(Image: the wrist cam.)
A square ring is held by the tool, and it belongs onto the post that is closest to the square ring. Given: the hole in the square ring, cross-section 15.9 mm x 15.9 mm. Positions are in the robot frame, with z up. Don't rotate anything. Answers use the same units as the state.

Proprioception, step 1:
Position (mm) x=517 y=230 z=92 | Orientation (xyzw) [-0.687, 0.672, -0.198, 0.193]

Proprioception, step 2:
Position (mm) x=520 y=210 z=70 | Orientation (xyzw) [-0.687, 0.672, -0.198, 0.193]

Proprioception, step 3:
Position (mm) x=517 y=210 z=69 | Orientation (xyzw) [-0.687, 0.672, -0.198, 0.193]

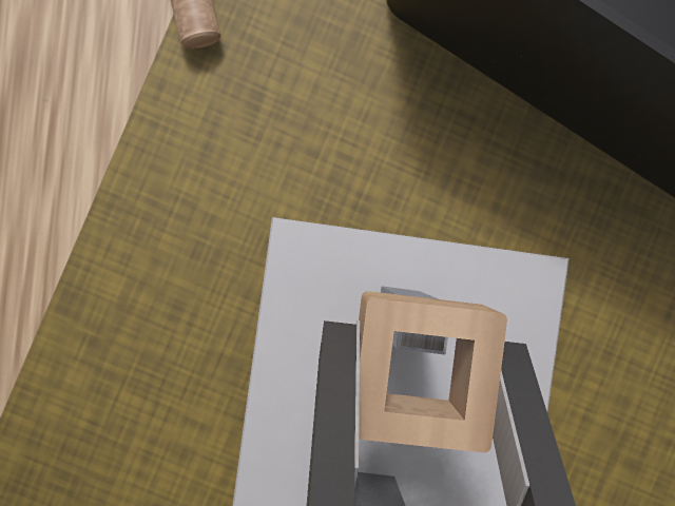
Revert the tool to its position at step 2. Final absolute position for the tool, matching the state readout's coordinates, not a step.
x=520 y=210 z=70

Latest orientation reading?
[-0.687, 0.672, -0.198, 0.193]
